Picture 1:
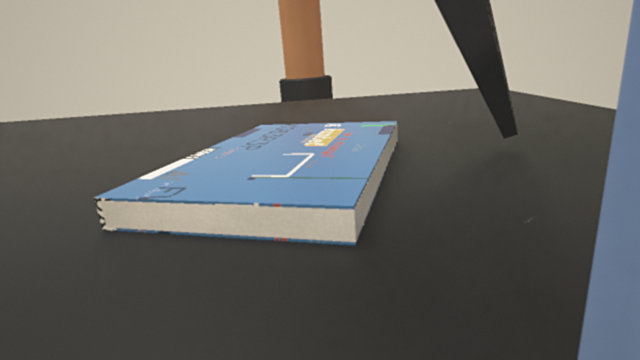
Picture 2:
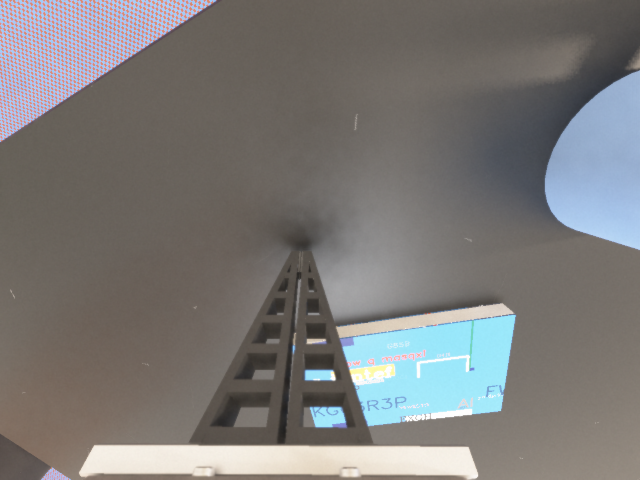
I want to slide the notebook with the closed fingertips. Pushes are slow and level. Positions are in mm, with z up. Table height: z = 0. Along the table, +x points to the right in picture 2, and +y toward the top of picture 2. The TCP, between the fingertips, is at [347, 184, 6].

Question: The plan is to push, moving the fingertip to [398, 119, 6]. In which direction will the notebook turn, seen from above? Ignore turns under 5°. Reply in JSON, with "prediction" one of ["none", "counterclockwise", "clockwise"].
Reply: {"prediction": "none"}
